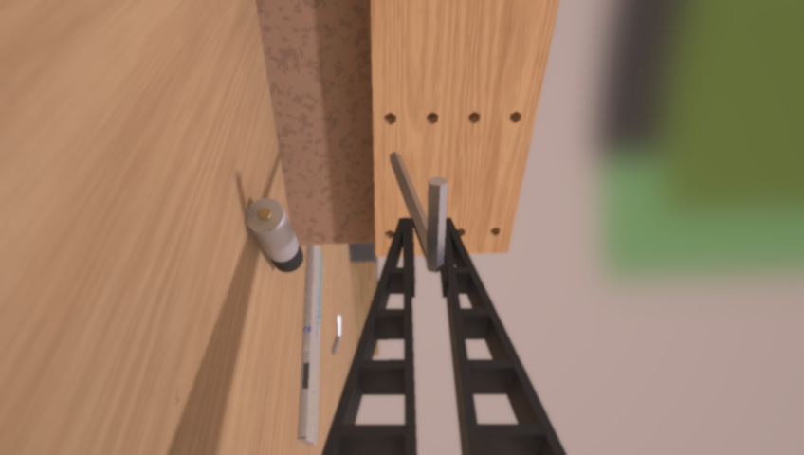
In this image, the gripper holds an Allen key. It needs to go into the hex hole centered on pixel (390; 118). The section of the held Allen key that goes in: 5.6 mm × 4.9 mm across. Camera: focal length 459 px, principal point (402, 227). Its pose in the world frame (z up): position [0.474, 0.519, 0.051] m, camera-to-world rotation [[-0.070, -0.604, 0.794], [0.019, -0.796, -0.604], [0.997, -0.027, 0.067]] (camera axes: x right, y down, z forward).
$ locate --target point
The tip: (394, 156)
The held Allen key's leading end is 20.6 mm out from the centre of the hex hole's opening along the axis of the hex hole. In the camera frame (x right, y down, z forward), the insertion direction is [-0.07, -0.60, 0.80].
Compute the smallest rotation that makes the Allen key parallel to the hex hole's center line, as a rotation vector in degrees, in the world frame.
[0, -6, 4]
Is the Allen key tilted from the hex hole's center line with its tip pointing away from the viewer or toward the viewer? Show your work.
Tip at (394, 156)
50 mm back along its center line: (416, 213)
If it were straight, that would be at (402, 222)
The difference has a component of 6.4 px toward the viewer
At about 2.25 px/mm, that's 6.4 / 2.25 = 2.8 mm
Its back end leans asin(2.8 / 50) = 3° that way, so its tip points away from the viewer
Answer: Away
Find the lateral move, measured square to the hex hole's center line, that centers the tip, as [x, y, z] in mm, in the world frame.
[0.1, 9.1, -1.0]
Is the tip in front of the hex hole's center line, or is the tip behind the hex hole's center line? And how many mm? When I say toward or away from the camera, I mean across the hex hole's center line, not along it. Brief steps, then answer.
Tip at (394, 156), hex hole at (390, 118)
Gap along the axis ≈ 20.6 mm
Pushed straight in, it lands at (392, 136)
Its miss has a component of 17.7 px away from the viewer
Scale that way ≈ 1.95 px/mm
Offset = 17.7 / 1.95 = 9.1 mm
Answer: Behind, 9.1 mm
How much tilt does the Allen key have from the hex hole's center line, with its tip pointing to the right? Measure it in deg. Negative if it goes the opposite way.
-6
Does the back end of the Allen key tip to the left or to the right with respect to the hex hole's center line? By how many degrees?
Right, 6°
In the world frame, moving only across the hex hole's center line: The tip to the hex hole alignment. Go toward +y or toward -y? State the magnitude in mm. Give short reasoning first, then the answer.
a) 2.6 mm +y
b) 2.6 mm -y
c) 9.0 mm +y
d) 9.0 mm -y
Move to the right ≈ 0.1 mm, along [0.00, 0.12, 0.99]
Move away from the viewer ≈ -9.1 mm, along [-0.01, -0.99, 0.12]
y: 0.1 × 0.12 + -9.1 × -0.99 = 9.0 mm
Answer: c
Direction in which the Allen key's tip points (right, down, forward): [-0.17, -0.54, 0.83]
